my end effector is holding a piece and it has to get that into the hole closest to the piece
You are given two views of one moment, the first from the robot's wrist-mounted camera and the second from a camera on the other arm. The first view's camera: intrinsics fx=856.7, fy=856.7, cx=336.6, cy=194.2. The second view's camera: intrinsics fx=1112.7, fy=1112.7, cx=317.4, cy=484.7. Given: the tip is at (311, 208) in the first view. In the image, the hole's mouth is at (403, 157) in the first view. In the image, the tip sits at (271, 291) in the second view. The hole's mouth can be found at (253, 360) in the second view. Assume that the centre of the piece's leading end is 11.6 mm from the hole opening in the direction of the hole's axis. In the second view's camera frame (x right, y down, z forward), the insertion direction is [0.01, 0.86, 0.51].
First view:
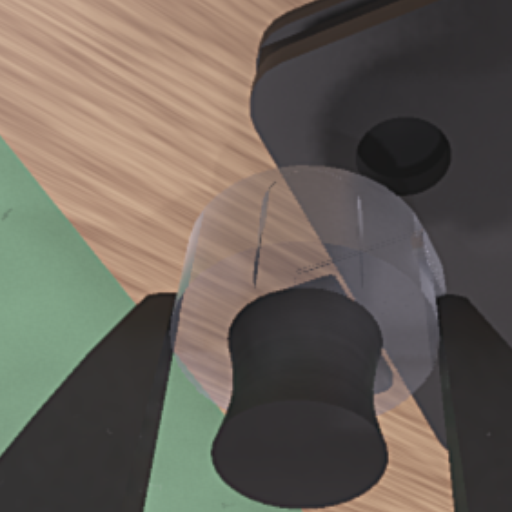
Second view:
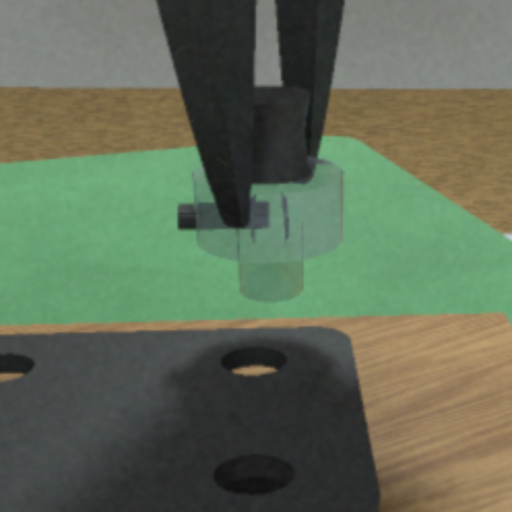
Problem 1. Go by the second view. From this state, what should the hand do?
Move the piece 4.7 mm left and 13.8 mm to the near side. Then push it straight in.

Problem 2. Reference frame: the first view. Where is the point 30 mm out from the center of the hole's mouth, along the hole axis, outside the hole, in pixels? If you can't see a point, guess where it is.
(416, 285)

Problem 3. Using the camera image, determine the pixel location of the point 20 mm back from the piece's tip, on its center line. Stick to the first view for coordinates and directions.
(307, 300)

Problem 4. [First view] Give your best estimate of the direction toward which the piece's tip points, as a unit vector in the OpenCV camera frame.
[0.01, -0.60, 0.80]

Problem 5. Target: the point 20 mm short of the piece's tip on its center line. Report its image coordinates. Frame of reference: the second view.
(269, 207)

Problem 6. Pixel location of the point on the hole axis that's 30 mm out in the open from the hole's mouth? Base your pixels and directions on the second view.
(248, 233)

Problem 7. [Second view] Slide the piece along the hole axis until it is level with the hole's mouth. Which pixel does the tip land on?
(272, 336)

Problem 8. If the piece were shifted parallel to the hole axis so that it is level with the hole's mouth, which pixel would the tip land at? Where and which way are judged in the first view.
(313, 164)
